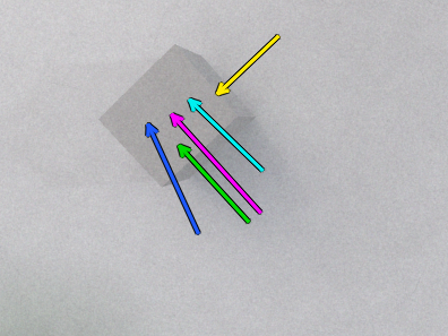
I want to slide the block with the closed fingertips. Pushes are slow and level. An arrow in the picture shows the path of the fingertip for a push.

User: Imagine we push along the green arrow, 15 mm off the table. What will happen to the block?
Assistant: It slides, and turns clockwise by about 40° (seen from above).
